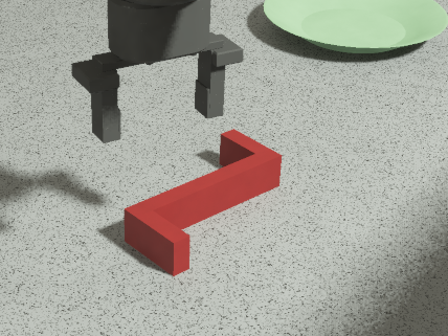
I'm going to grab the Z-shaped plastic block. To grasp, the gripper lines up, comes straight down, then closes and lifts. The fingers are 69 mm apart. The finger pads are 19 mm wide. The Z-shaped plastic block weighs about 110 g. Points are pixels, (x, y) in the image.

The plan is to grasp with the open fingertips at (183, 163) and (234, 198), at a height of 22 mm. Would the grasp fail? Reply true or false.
false
